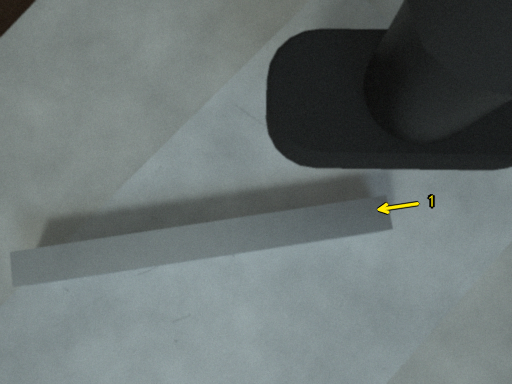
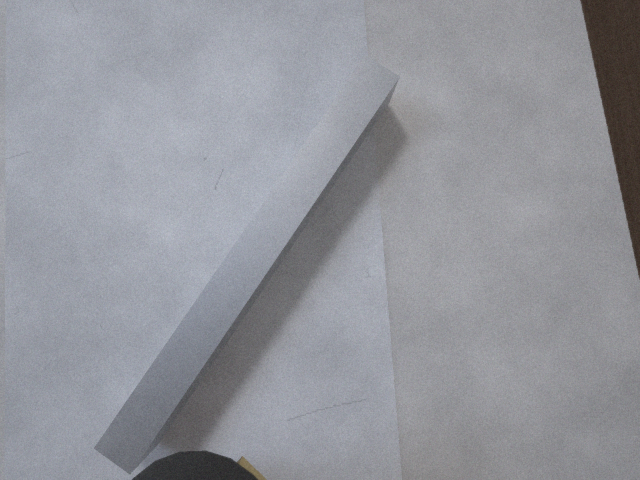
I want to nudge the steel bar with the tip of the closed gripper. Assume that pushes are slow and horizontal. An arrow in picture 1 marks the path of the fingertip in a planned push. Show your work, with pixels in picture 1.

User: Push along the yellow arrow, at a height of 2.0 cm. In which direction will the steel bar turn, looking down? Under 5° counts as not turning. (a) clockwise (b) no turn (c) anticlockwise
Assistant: Center of mass: [204, 241]
Path: [417, 203] to [379, 209]
Looking along the push, its line passes 0.3 cm right of the center of mass.
That leaves almost no lever to turn it.
Answer: b
